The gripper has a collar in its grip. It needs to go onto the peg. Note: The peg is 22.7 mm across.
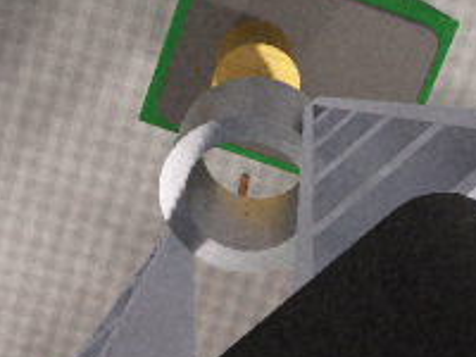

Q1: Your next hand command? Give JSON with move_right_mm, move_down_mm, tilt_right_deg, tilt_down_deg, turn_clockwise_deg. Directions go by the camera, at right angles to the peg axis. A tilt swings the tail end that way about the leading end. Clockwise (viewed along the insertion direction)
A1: {"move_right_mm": 0.2, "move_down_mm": -6.6, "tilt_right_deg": 5, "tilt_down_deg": -7, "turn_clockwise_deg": 0}
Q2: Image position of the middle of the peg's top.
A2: (256, 87)
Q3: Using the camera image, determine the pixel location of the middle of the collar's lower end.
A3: (256, 149)
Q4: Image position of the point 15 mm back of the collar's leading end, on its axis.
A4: (249, 182)
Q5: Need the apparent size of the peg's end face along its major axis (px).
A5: 88 px
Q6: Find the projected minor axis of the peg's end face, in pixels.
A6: 85 px
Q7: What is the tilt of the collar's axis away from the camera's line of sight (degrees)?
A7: 26 deg
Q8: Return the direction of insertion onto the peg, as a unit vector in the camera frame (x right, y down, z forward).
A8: [0.01, -0.22, 0.97]
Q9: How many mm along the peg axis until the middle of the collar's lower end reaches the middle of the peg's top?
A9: Can't tell exactly from nearly end-on: roughly 23 to 44 mm. A look from the side would settle it.
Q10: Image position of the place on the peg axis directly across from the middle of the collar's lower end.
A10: (257, 120)
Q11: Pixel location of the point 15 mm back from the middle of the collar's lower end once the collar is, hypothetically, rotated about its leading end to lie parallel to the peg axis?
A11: (256, 173)
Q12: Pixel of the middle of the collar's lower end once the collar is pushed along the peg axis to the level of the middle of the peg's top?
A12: (255, 111)
